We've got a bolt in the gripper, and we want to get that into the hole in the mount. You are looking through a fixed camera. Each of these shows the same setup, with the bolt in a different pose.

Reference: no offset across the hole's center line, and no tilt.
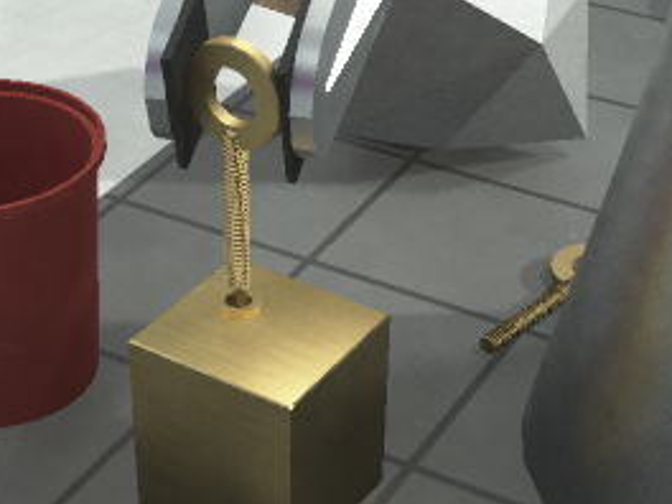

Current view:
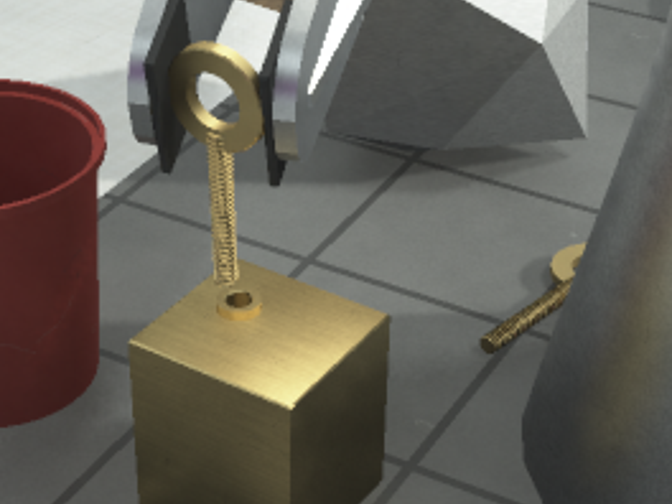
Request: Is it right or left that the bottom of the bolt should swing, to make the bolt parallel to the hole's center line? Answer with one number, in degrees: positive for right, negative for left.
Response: -1

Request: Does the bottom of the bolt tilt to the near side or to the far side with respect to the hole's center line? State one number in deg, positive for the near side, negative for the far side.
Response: -4

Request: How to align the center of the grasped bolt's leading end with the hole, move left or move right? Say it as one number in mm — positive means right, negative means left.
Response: 2.0

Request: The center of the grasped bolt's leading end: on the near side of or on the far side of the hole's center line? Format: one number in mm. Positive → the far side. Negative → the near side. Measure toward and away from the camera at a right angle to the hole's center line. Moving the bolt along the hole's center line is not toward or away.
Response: 1.9

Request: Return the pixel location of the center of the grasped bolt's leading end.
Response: [226, 280]

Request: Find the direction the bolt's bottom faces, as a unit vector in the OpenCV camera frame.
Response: [0.04, 0.76, 0.65]
